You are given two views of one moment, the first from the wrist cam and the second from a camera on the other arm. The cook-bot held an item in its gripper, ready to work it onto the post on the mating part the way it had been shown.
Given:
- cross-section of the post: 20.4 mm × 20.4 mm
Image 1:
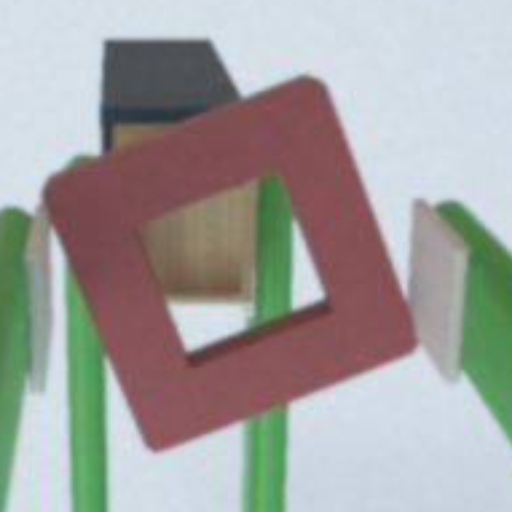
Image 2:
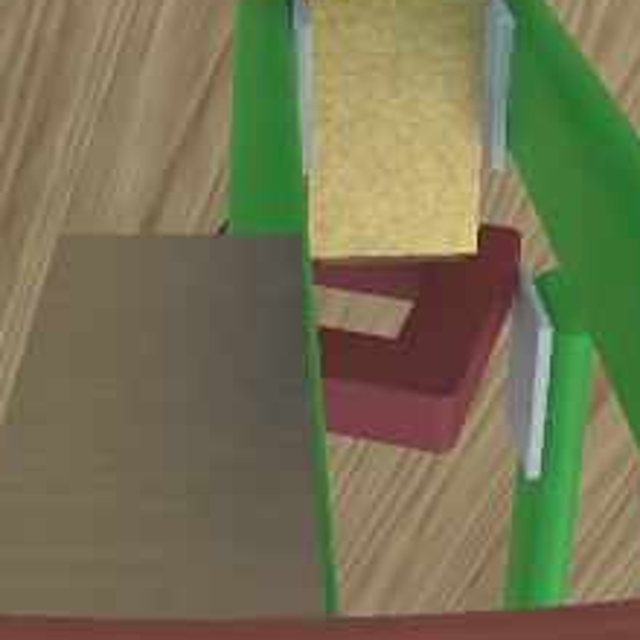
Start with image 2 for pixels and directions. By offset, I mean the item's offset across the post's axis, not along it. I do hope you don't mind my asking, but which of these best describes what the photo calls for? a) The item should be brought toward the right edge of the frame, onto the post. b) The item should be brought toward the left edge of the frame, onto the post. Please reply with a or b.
a

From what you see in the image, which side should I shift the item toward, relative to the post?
The right

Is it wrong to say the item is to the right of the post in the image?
Yes

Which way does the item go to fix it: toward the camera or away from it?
Away from the camera, 0.8 mm.

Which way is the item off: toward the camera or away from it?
Toward the camera, 0.8 mm.

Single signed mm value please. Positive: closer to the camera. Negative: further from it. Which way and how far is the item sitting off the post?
0.8

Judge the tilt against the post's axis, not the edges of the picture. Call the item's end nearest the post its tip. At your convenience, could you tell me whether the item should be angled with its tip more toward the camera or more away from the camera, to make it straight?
Away
